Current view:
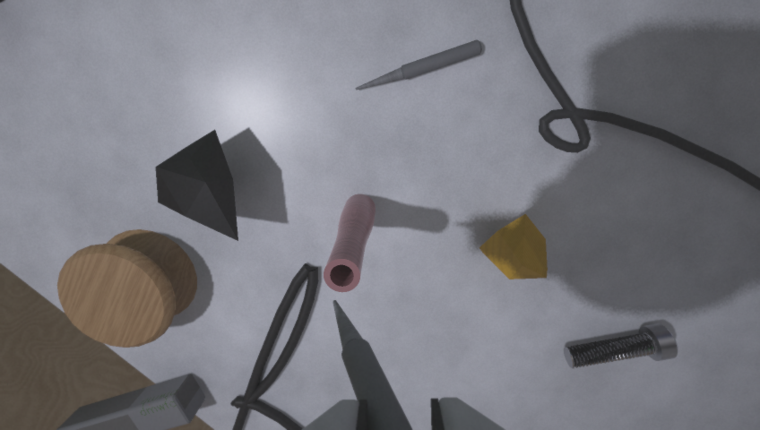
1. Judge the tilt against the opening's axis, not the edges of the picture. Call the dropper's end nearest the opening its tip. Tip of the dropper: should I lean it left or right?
Right.
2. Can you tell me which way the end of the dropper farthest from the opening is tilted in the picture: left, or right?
Right
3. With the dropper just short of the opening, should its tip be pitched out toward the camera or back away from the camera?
Out toward the camera
